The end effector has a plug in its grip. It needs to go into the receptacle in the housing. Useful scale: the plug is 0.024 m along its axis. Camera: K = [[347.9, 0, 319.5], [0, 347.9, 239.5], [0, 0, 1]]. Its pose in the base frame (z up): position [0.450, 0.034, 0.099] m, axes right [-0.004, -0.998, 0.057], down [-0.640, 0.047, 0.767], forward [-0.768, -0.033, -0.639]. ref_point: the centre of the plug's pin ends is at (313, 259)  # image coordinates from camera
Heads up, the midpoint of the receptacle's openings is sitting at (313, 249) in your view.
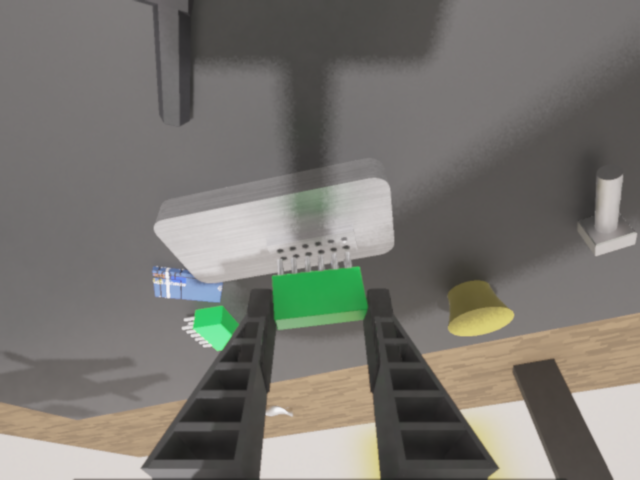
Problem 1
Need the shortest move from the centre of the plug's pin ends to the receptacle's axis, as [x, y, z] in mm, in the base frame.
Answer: [0.0, -0.1, 0.0]

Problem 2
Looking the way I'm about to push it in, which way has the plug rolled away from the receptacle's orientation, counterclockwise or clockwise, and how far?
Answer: Clockwise, 12°.

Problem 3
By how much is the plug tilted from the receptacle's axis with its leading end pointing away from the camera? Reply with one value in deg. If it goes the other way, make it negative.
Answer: -9

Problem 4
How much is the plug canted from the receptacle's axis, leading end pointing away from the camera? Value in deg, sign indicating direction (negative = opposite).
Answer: -9

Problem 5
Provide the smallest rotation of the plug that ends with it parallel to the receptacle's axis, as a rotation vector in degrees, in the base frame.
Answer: [-4, 9, 0]

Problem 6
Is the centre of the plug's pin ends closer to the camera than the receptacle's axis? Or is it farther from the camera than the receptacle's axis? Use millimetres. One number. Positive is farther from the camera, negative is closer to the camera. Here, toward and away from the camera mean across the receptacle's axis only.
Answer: 0.0

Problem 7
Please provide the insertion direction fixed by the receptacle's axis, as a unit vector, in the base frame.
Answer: [0.00, 0.00, -1.00]
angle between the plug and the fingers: 17°
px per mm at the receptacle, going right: 2.6
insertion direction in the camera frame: [-0.06, -0.77, 0.64]
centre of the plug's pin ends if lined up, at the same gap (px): (313, 259)
